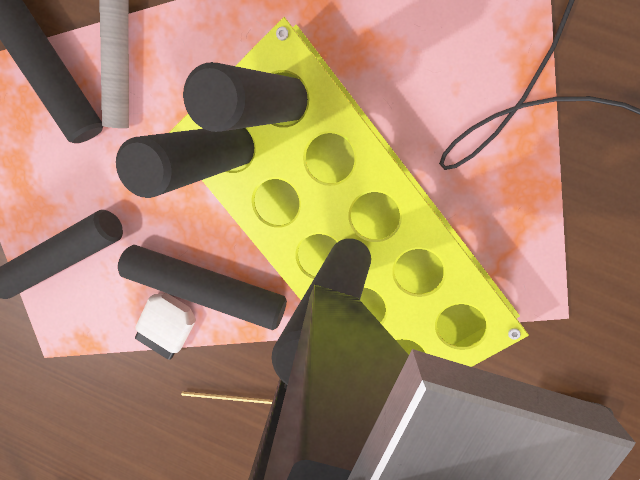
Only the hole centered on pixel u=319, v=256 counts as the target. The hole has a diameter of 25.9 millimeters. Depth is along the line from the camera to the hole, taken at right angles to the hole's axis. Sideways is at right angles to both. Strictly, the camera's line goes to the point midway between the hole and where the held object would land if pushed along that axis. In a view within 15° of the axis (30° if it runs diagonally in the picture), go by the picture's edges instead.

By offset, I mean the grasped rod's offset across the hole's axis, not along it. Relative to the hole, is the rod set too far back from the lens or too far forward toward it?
Too far forward toward the lens, 9 mm.

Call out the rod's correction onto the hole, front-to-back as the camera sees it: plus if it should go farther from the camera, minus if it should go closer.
+9 mm

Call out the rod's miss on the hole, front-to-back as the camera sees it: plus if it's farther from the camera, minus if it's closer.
-9 mm

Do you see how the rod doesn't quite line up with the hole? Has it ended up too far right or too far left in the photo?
It's ended up too far right.

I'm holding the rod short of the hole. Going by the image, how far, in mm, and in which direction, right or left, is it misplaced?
15 mm, right

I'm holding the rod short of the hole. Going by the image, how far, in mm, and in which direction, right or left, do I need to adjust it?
15 mm, left
